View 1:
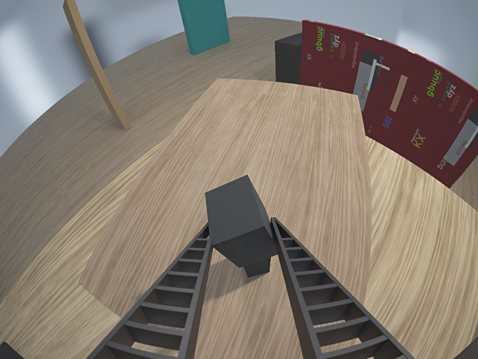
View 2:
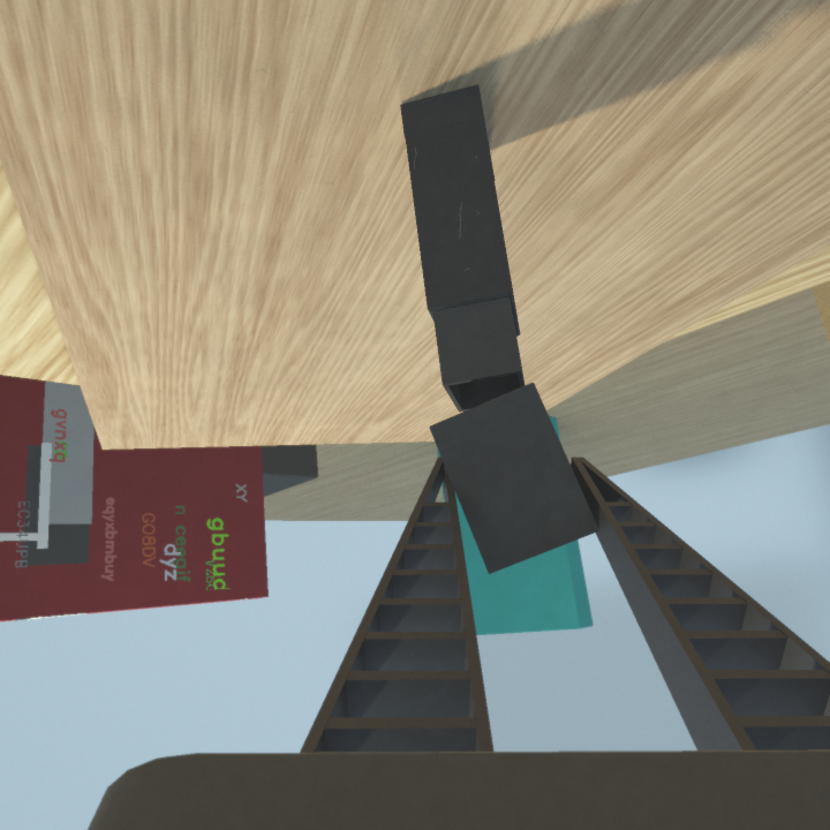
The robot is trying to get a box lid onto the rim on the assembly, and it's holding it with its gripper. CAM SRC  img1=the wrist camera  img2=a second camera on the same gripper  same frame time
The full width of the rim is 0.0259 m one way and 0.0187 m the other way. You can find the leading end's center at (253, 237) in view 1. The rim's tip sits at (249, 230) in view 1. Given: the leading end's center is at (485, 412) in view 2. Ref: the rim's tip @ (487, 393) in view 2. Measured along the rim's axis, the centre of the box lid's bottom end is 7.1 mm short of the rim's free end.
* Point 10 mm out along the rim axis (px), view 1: (248, 224)
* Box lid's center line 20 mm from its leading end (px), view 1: (241, 221)
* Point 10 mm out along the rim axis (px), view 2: (493, 431)
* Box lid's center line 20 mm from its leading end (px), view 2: (519, 491)
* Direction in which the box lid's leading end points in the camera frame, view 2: [-0.37, -0.91, 0.17]
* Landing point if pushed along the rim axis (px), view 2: (481, 384)
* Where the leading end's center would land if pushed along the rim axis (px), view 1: (254, 241)
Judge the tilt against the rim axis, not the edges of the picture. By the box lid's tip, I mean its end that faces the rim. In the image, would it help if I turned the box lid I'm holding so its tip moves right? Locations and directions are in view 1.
No
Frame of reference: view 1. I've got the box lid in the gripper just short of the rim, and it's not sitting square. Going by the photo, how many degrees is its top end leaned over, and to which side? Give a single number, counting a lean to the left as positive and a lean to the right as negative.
15°
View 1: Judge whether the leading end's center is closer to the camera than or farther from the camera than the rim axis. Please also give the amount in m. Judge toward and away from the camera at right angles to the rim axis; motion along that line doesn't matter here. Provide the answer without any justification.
0.0077 m closer
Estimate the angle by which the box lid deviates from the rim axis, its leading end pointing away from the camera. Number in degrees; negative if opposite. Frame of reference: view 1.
-7
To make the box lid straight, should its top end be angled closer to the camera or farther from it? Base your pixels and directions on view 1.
It should be angled closer to the camera.
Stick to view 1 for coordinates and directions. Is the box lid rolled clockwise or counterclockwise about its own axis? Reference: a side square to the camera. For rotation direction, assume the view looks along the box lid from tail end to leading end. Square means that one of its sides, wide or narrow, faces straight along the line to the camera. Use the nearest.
Clockwise
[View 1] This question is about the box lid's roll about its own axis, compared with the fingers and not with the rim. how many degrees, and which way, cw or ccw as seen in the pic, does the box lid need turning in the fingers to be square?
12° cw
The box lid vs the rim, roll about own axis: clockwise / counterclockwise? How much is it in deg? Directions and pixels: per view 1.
0°
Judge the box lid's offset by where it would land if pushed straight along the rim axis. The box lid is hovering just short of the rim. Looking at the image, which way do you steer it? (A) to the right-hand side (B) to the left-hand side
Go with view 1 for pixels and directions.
B
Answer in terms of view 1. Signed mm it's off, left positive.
-1.5 mm
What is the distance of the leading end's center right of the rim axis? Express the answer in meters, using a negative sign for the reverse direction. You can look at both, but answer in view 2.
-0.0012
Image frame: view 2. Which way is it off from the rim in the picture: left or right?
Left
